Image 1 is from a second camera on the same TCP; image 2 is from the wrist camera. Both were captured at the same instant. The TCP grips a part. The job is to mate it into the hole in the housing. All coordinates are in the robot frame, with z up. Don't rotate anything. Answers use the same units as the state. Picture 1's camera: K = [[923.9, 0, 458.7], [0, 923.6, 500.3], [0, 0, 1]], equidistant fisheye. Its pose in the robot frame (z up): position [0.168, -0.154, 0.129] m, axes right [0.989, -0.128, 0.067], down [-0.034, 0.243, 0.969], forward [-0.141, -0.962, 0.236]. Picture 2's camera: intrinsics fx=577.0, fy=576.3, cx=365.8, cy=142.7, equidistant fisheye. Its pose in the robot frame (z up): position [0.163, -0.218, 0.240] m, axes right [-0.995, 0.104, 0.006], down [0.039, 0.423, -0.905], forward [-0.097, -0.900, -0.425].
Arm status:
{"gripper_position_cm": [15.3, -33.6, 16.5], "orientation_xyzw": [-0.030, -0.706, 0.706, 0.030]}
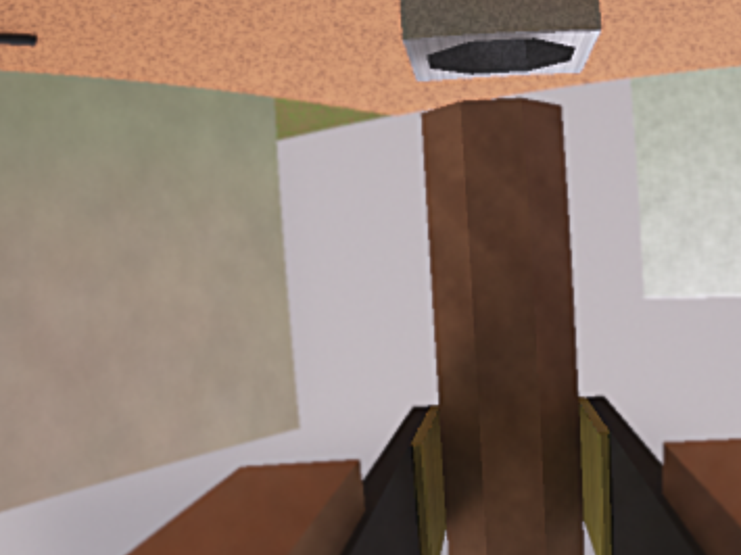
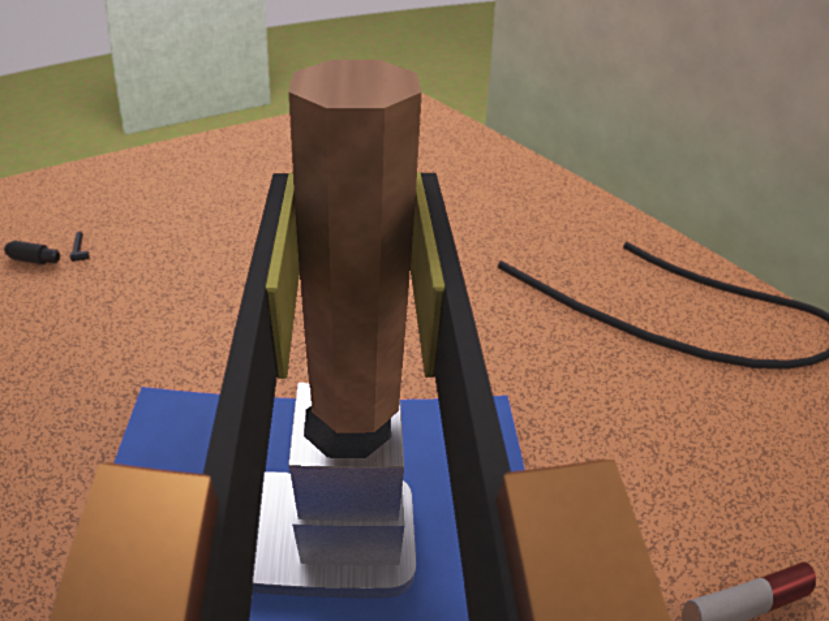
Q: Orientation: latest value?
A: [-0.030, -0.706, 0.706, 0.030]

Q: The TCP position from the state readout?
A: [15.3, -33.6, 16.5]
